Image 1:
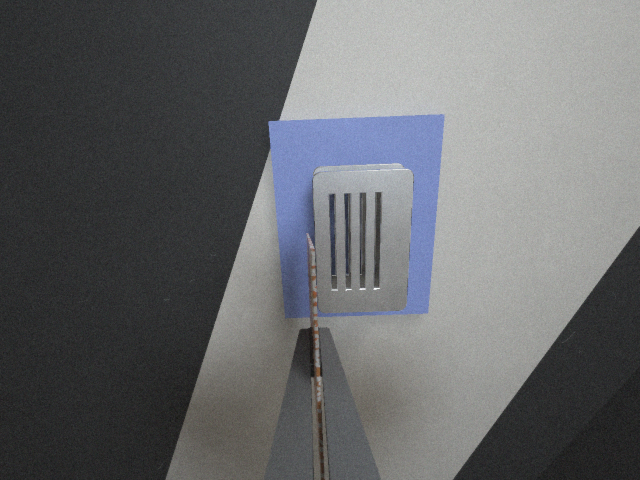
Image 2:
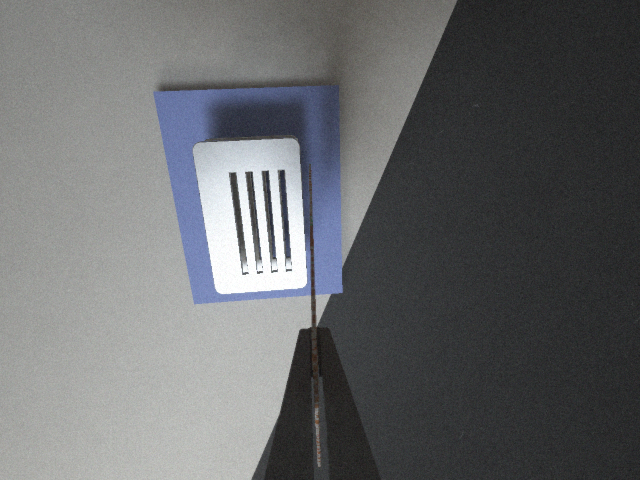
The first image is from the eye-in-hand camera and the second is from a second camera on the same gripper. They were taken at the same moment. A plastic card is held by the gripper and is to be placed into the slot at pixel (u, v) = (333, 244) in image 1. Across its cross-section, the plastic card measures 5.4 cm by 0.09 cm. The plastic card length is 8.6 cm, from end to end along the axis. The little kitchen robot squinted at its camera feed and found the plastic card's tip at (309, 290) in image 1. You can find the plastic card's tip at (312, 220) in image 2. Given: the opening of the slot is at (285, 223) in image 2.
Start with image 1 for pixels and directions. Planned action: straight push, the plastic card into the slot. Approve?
Not yet. Tilt the plastic card's tail end 3° to the left and 17° away from the viewer, pivoting on its tip. Move the plastic card 12.5 mm to the right and 10.6 mm toward the viewer. Then slide it straight in.
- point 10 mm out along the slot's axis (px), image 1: (334, 251)
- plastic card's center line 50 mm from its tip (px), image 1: (313, 321)
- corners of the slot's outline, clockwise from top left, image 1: (329, 194), (335, 194), (337, 289), (332, 290)
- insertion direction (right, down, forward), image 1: [0.00, -0.35, 0.94]
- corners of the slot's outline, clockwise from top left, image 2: (278, 170), (284, 170), (291, 270), (286, 271)
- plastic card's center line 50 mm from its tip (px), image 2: (314, 308)
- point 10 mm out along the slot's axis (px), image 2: (285, 229)
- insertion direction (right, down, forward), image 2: [-0.09, -0.35, 0.93]
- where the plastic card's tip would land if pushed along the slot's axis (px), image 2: (308, 203)
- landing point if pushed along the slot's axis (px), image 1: (311, 262)
